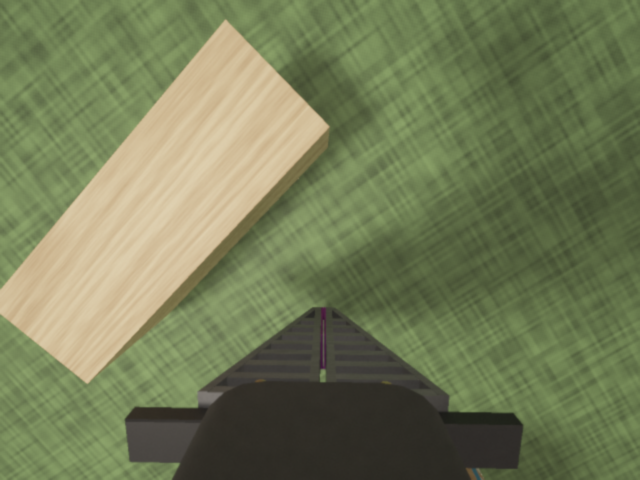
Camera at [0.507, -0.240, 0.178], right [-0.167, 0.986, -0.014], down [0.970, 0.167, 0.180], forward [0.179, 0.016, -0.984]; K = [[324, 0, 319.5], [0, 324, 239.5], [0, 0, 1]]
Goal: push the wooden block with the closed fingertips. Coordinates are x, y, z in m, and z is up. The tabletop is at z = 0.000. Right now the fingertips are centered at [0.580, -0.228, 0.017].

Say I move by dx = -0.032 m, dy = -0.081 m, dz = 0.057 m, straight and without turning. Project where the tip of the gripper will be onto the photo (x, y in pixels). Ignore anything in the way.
[101, 266]

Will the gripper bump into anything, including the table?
Yes.

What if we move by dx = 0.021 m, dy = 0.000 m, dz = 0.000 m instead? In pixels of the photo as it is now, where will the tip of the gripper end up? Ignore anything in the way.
[316, 357]

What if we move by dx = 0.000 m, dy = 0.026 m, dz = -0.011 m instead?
[368, 320]

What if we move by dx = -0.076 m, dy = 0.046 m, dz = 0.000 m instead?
[442, 193]
